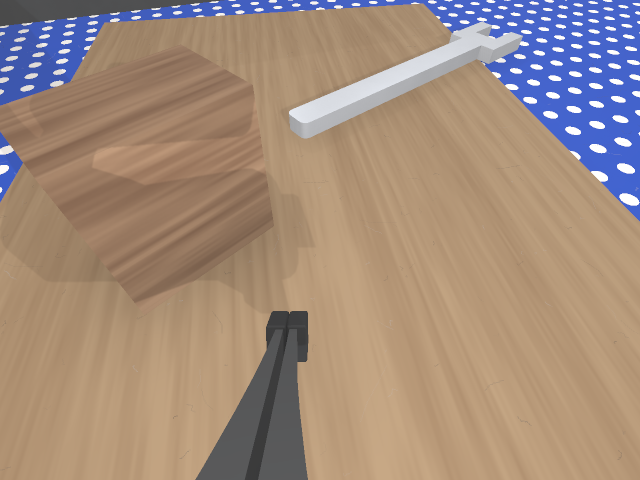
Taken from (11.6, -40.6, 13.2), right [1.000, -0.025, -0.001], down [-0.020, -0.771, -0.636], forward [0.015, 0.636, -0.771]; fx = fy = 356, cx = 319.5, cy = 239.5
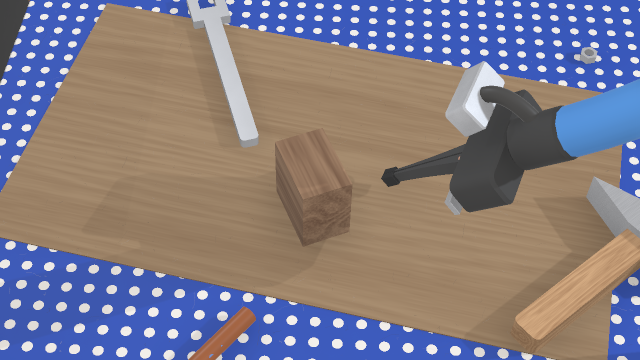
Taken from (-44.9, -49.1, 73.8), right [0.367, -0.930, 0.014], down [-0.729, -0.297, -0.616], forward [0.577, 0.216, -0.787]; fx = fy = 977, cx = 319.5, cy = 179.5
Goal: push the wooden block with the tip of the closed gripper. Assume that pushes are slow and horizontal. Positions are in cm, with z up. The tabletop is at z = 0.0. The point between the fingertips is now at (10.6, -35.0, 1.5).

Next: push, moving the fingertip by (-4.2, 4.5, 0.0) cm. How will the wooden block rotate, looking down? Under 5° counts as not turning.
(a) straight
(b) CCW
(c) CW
a
